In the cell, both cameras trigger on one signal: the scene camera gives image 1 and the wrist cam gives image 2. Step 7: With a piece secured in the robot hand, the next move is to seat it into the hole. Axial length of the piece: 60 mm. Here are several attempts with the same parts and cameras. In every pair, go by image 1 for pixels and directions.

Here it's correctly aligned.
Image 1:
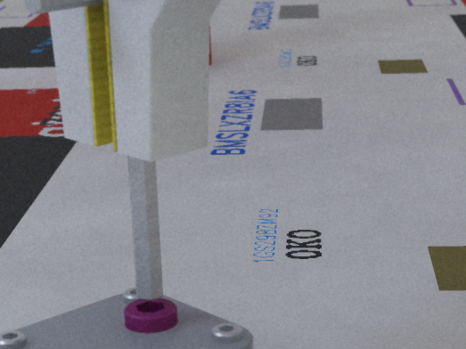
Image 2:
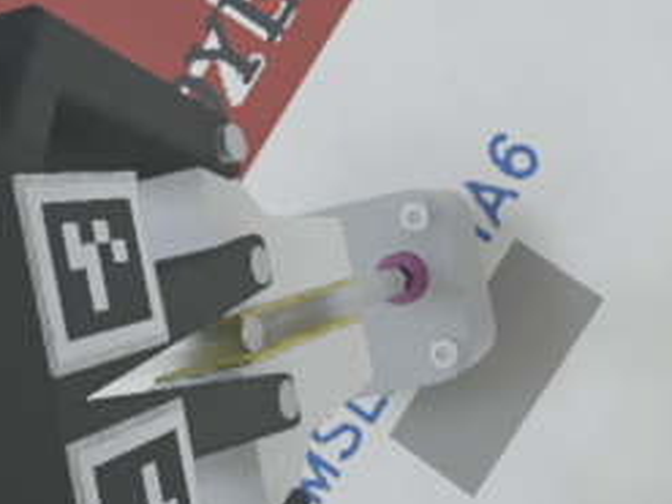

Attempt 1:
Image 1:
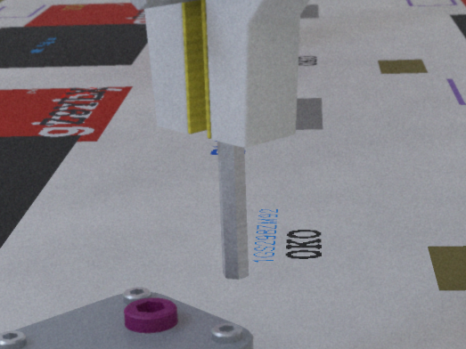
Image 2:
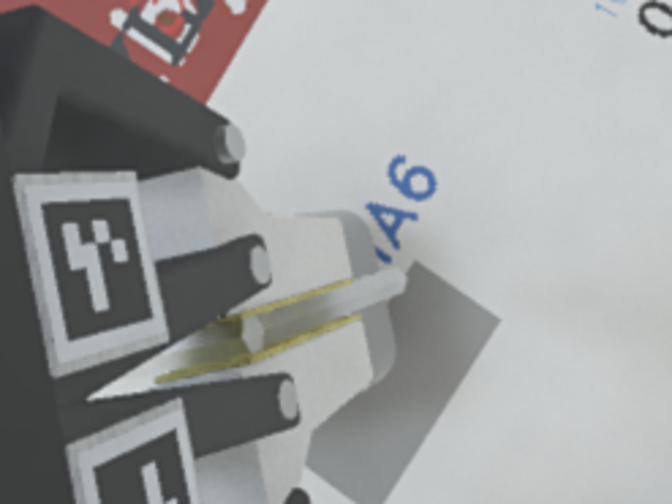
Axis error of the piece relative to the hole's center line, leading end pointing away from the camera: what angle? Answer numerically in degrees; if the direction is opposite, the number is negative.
0
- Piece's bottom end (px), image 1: (235, 275)
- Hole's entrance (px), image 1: (150, 306)

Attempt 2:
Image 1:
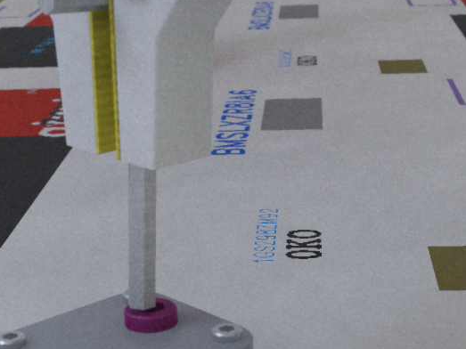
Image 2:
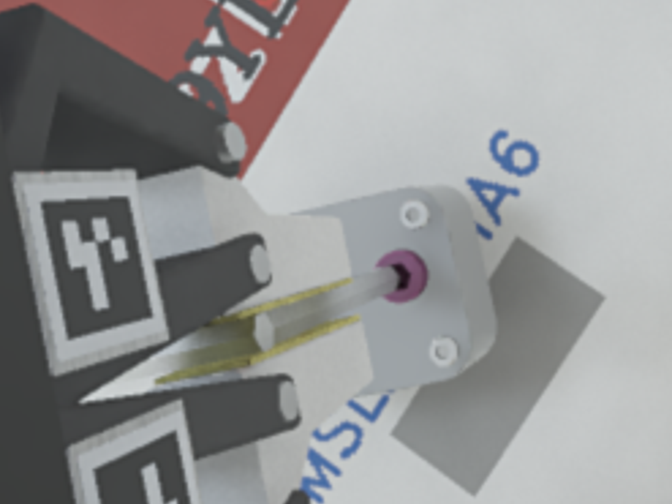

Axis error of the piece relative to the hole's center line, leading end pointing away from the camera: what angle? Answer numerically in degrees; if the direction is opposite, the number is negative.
-2
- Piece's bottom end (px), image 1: (141, 306)
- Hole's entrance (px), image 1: (150, 306)

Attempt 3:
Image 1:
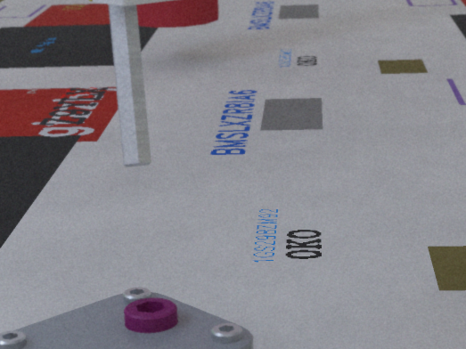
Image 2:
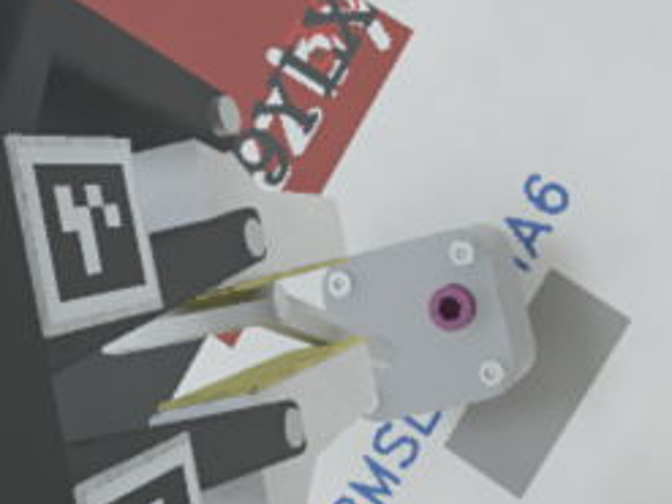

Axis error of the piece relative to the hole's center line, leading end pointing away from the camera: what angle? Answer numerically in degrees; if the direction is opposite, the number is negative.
-19
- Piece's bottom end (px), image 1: (137, 165)
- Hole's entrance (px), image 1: (150, 306)

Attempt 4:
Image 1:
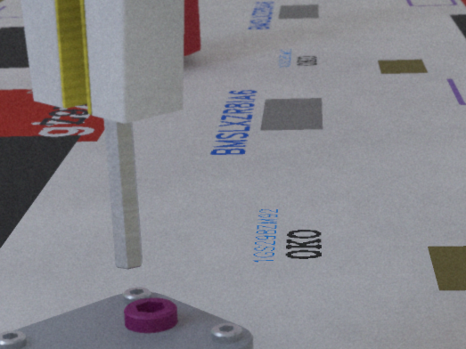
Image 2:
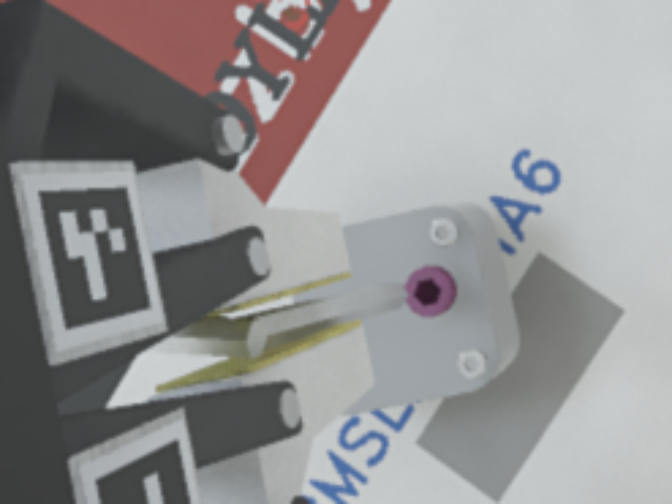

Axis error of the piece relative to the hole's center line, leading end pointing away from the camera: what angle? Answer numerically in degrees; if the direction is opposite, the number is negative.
-3
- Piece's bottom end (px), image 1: (129, 265)
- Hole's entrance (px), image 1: (150, 306)

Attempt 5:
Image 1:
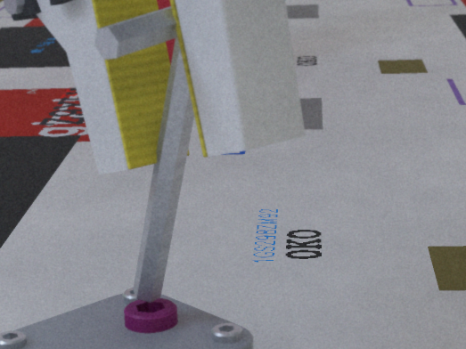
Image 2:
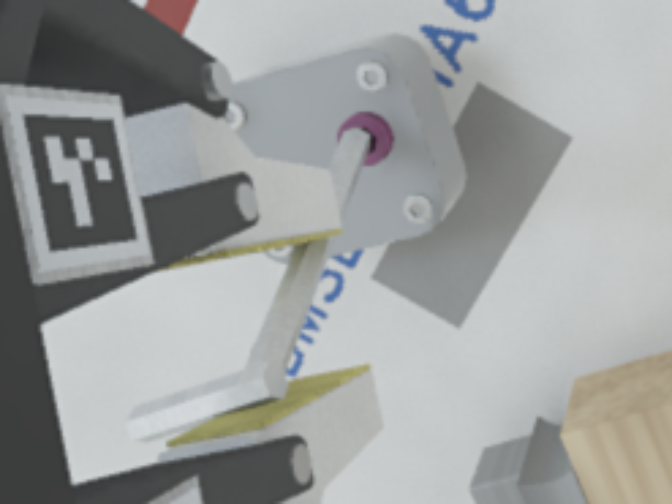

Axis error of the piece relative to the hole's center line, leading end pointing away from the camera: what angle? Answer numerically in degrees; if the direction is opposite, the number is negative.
17
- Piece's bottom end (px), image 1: (146, 294)
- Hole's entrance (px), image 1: (150, 306)
